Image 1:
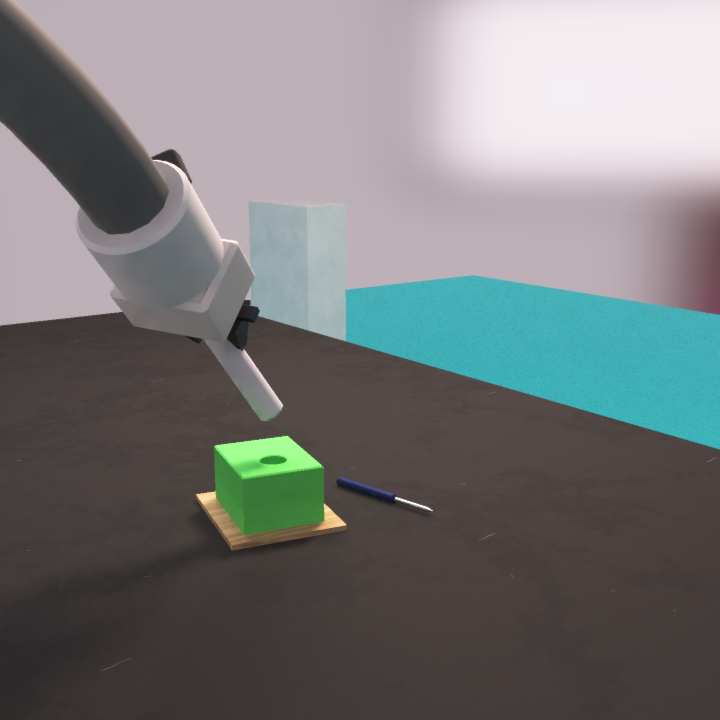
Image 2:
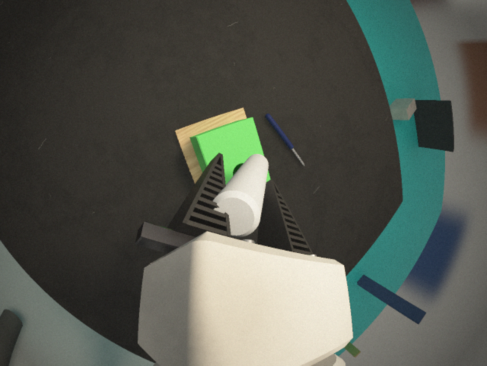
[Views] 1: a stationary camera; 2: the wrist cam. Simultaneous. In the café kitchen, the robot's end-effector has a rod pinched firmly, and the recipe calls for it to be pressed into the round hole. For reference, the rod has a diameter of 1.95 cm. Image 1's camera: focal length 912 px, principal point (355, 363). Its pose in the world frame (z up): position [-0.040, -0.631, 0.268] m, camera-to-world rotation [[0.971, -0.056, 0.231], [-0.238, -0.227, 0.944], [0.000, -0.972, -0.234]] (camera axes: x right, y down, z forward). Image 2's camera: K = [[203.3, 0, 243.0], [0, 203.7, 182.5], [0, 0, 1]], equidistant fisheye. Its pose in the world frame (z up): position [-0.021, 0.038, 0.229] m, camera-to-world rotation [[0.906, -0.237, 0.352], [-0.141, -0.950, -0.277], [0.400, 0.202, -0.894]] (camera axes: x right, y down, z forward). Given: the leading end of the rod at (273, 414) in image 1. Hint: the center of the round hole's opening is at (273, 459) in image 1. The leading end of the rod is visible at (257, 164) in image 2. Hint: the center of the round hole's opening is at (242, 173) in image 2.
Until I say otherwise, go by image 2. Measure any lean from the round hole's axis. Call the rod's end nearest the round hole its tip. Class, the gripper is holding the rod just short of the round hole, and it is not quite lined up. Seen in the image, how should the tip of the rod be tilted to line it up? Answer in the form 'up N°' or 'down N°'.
down 13°
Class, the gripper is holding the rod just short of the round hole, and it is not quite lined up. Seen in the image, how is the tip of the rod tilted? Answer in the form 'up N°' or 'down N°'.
up 13°
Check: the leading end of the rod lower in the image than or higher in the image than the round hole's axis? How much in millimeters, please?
Higher, 12 mm
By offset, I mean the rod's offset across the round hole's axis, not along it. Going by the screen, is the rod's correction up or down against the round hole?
The correction is down on the screen.
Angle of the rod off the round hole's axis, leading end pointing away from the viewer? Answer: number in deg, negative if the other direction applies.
30
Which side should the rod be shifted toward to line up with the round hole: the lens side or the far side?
the far side
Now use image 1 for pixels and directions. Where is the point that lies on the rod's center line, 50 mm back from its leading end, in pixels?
(234, 359)
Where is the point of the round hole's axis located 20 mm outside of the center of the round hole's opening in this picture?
(272, 433)
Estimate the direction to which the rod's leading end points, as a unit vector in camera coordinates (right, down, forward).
[0.52, 0.80, 0.29]
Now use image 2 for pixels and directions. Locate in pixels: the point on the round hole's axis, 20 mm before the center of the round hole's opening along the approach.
(251, 176)
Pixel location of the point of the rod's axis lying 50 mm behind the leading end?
(250, 179)
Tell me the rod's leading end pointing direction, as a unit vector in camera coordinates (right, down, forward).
[0.15, -0.27, 0.95]
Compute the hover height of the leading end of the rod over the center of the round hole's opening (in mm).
30 mm
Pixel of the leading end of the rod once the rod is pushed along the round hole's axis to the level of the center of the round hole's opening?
(242, 161)
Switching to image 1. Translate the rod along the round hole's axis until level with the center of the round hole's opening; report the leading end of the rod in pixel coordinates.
(274, 454)
